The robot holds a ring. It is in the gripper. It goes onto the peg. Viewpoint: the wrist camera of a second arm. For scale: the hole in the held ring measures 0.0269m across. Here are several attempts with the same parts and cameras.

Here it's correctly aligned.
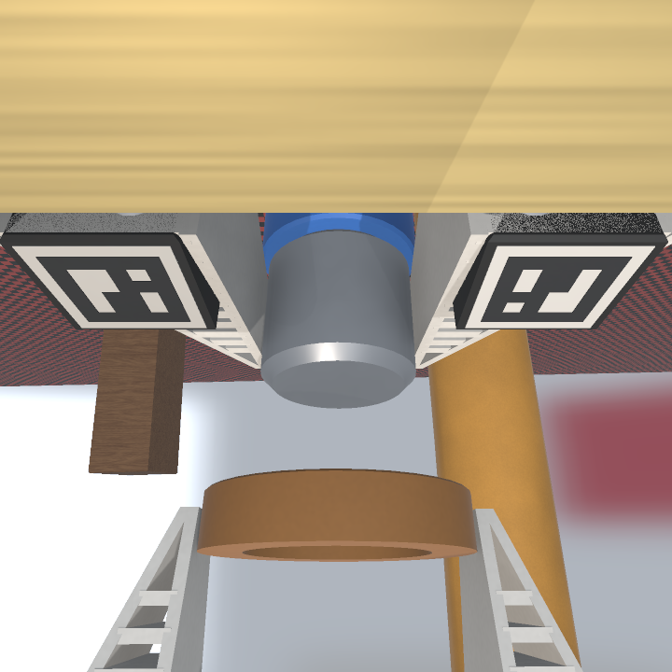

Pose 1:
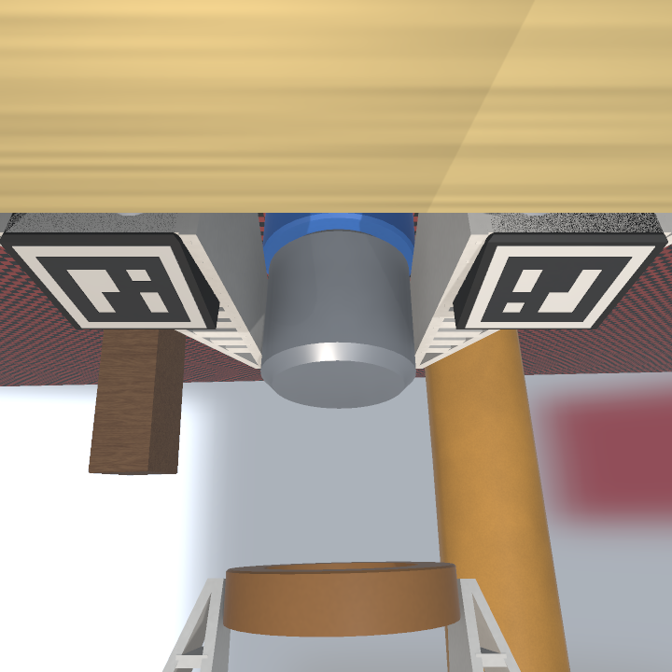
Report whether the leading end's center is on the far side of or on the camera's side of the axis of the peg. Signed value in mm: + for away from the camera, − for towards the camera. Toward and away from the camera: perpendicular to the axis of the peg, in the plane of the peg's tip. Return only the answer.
+18.2
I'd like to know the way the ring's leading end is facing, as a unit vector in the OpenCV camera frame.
[-0.02, -0.92, 0.39]

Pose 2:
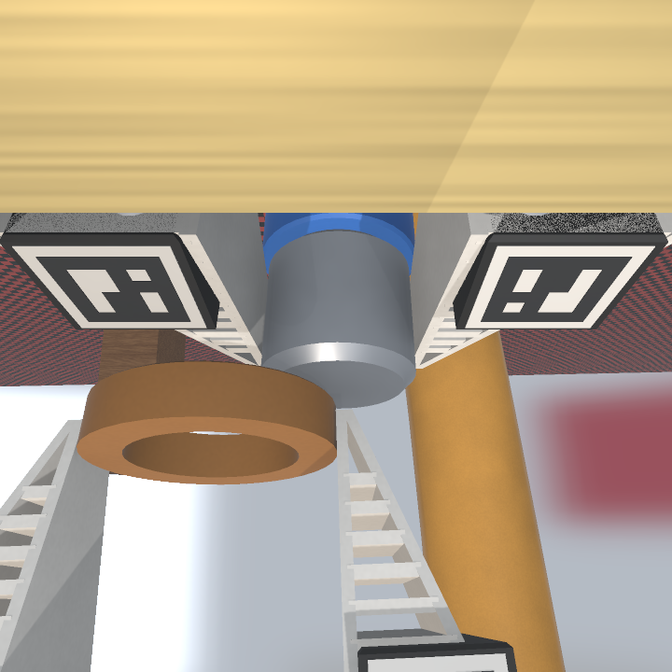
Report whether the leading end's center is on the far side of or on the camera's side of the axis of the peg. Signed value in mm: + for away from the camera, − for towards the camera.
+4.0
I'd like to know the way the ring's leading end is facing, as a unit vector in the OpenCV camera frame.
[-0.04, -0.87, 0.48]

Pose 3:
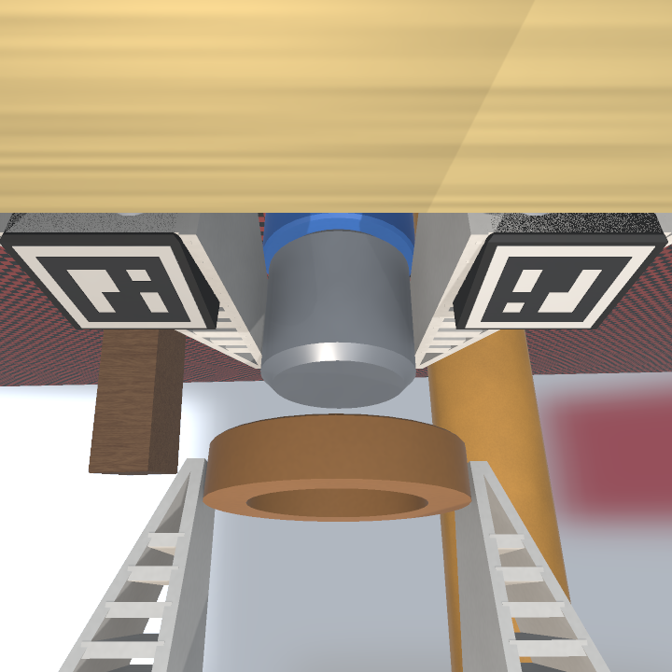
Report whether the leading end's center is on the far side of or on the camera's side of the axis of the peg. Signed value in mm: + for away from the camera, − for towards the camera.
-0.1
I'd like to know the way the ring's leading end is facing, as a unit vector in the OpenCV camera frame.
[0.00, -0.89, 0.46]

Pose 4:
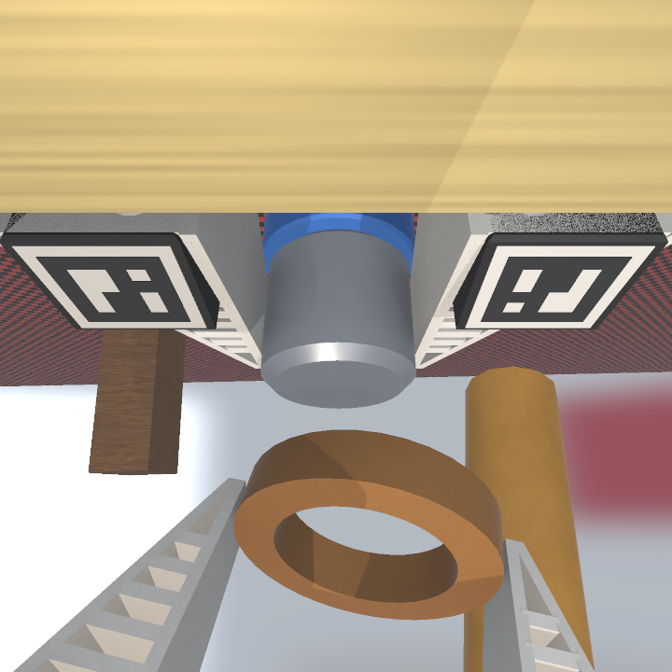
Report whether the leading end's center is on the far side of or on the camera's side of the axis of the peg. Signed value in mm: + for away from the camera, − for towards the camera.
+4.3
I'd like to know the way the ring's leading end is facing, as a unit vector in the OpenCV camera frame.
[0.19, -0.63, 0.75]

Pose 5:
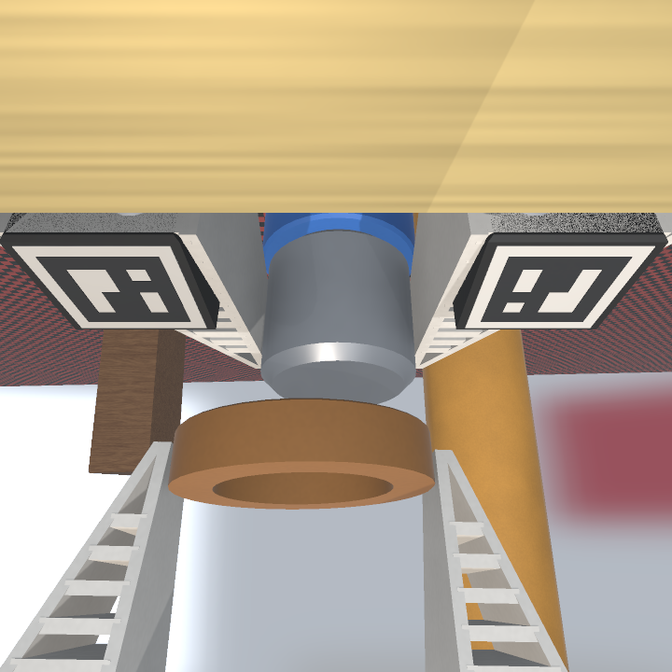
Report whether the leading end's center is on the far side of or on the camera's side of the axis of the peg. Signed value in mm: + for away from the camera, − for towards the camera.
-0.1
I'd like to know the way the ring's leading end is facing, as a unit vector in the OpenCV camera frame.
[-0.02, -0.89, 0.46]

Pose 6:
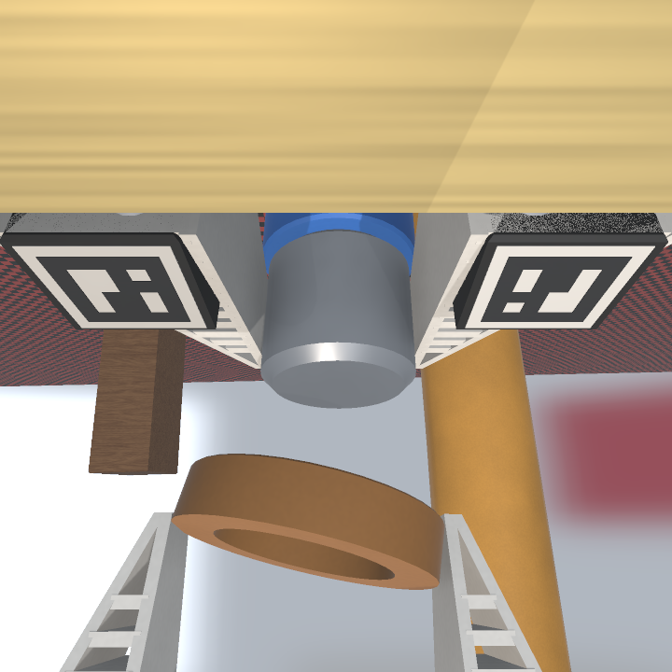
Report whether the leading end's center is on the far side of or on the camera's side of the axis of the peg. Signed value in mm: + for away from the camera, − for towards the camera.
+2.2
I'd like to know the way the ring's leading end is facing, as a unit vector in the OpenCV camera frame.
[0.20, -0.82, 0.53]

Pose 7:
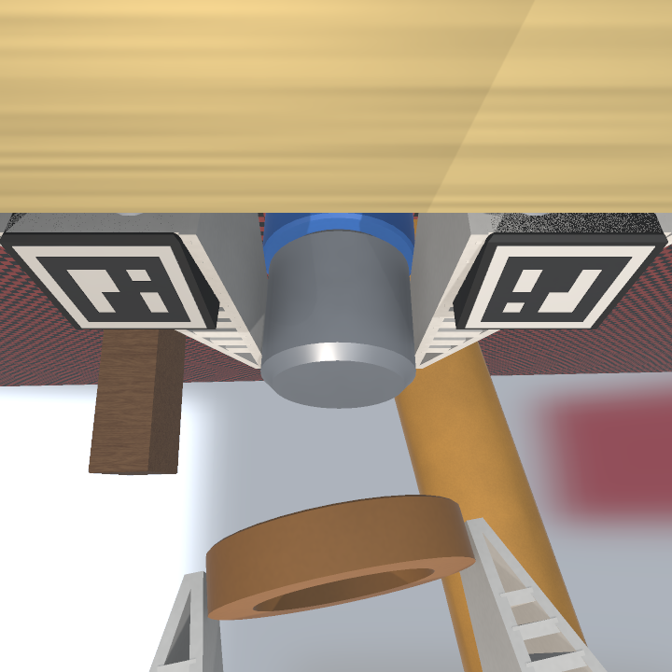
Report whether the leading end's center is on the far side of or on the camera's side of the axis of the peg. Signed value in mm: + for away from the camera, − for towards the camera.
+5.3
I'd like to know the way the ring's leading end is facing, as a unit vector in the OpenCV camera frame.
[-0.18, -0.82, 0.54]
